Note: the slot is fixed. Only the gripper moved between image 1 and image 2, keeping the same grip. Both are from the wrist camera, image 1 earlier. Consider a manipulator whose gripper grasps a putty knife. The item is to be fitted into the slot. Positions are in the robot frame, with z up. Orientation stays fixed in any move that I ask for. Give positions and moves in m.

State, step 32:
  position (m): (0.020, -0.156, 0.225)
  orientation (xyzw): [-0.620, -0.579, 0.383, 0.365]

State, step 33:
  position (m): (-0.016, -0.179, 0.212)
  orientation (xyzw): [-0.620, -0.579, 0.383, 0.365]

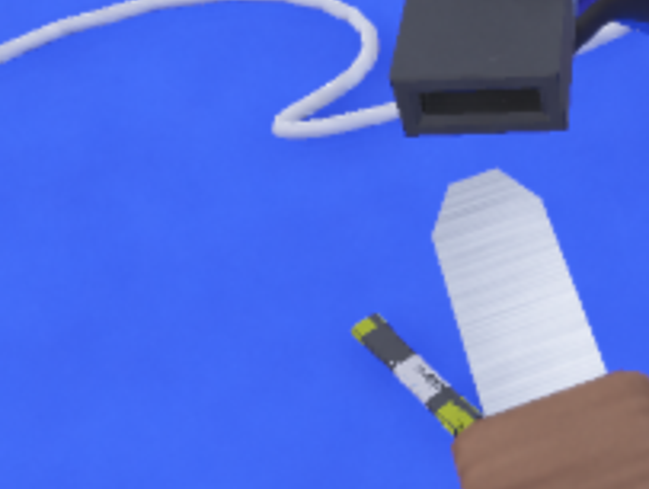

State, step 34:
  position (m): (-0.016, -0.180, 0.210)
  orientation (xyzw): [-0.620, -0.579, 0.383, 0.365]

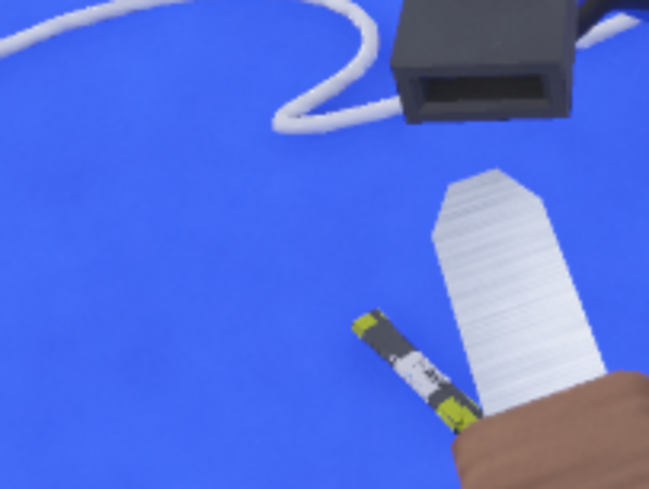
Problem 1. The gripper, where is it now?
(-0.016, -0.180, 0.210)
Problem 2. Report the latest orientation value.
[-0.620, -0.579, 0.383, 0.365]
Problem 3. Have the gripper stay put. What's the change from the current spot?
(0.000, 0.000, 0.000)
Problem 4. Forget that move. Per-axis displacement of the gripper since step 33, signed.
(0.000, -0.001, -0.002)
